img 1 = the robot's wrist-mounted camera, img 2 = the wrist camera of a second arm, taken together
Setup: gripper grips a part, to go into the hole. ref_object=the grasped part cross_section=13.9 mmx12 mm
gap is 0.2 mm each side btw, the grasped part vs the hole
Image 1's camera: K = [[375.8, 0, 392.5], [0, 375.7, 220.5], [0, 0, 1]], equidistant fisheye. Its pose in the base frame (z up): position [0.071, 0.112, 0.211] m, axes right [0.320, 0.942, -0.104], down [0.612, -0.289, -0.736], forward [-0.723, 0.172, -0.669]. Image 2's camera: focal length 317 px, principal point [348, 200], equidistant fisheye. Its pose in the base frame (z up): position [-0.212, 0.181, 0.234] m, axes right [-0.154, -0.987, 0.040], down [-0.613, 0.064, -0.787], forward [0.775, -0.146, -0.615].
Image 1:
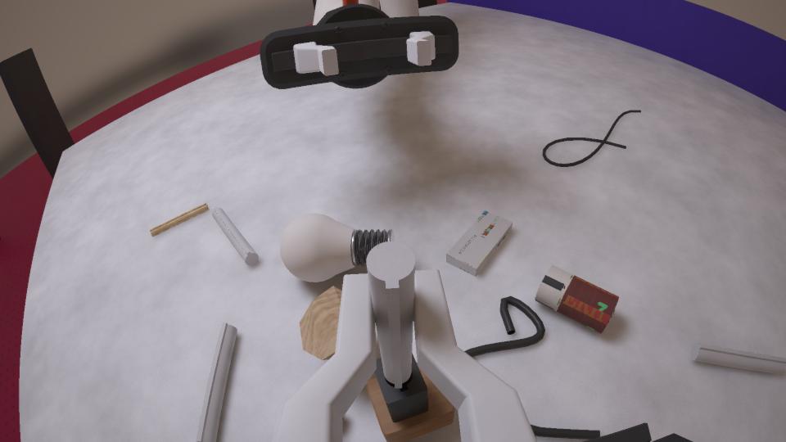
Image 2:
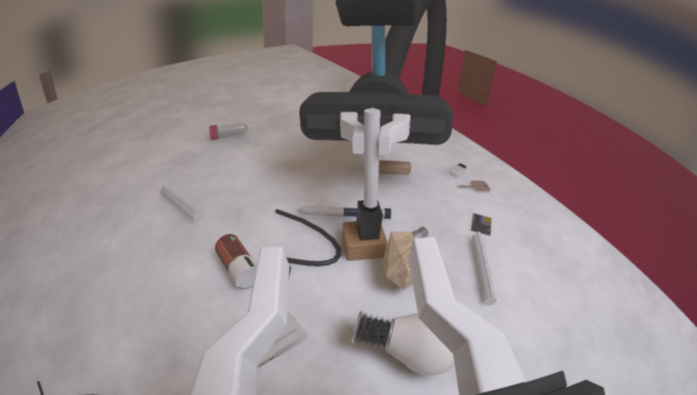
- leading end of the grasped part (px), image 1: [397, 371]
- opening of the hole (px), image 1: [398, 375]
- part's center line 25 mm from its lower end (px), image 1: [396, 350]
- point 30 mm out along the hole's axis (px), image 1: [391, 343]
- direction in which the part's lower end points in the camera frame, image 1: [0.03, 0.66, 0.75]
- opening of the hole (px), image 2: [370, 207]
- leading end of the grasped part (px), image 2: [370, 204]
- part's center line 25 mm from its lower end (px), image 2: [371, 178]
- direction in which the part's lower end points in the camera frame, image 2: [0.01, 0.86, 0.52]
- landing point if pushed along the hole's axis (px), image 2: [370, 207]
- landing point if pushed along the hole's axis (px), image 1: [398, 375]
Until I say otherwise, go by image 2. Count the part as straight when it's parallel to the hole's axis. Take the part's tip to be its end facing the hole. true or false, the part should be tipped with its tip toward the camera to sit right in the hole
false
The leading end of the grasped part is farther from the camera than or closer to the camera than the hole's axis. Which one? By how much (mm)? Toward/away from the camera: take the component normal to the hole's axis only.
0.0 mm
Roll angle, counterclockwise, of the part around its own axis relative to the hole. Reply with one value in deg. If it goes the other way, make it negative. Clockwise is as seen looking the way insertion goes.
-16.2
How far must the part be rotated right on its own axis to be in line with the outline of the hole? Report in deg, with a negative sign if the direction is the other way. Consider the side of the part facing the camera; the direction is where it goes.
16.2
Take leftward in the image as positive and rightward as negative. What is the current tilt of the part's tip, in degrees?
-3.9°
